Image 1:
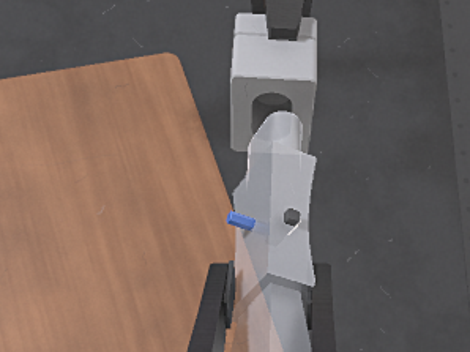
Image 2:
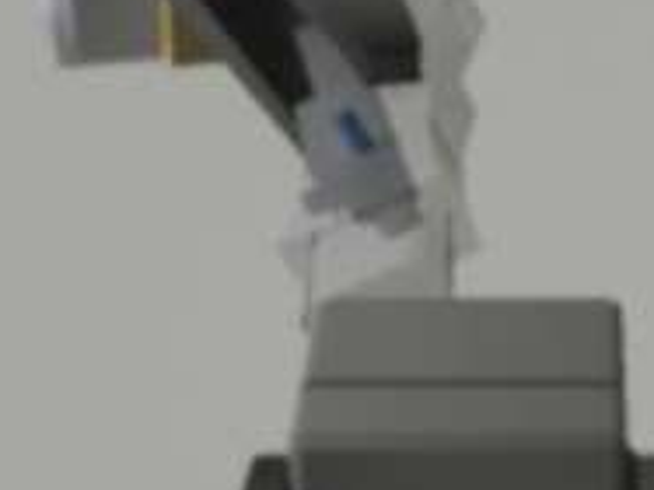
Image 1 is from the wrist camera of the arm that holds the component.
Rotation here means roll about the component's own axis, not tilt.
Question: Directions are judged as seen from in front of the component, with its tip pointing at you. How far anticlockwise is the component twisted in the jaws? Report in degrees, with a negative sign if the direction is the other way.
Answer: 30
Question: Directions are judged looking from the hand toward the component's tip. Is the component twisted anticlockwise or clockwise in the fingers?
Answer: clockwise
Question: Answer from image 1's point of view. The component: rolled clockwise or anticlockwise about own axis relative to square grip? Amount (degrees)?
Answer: 30° clockwise
